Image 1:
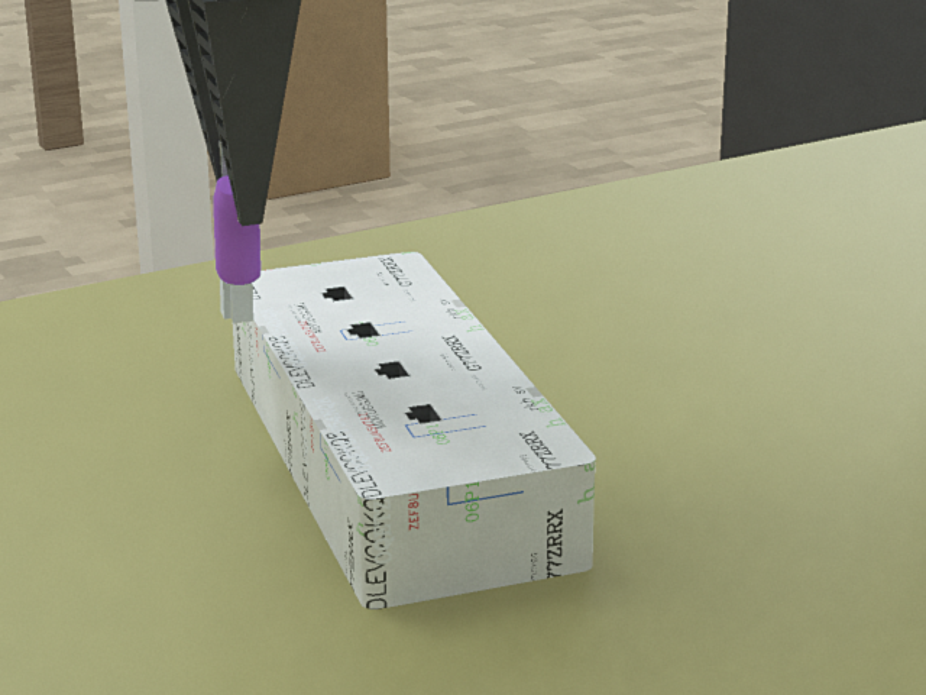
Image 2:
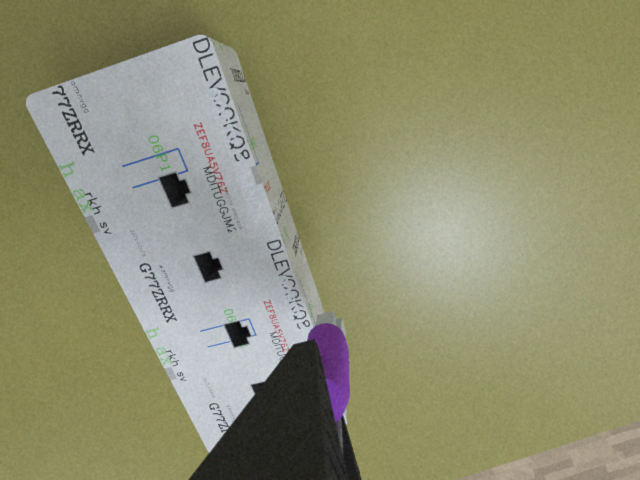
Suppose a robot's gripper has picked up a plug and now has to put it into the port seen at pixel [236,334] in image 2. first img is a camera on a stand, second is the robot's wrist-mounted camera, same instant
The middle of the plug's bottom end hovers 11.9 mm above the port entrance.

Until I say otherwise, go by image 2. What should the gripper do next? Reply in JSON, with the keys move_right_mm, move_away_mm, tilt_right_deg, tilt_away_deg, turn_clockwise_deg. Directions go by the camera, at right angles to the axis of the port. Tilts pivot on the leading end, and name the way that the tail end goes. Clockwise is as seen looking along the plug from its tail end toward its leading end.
{"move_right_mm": -36.1, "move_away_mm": 20.3, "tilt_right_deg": 3, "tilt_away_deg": 6, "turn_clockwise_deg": 0}

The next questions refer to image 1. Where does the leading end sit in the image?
(239, 313)

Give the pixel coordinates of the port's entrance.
(365, 330)

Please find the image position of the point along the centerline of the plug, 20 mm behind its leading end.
(237, 258)

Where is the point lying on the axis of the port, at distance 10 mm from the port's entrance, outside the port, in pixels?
(364, 302)

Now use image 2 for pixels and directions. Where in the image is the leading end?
(329, 326)

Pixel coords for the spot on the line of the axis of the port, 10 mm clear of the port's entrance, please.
(231, 348)

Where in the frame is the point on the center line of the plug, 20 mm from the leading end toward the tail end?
(327, 353)

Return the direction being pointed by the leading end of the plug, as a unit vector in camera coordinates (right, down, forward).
[0.06, -0.24, 0.97]

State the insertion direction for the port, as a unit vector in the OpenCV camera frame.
[0.02, -0.35, 0.94]

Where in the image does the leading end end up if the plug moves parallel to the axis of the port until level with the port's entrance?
(329, 310)

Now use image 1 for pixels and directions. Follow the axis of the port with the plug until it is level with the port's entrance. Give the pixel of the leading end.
(241, 347)
